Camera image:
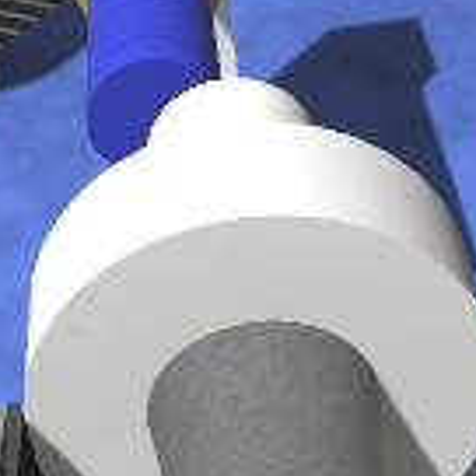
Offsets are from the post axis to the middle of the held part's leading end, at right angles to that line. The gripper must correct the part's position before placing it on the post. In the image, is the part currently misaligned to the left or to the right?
To the right
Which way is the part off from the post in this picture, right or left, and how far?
Right, 9 mm
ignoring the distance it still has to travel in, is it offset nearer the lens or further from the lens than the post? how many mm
further from the lens, 3 mm
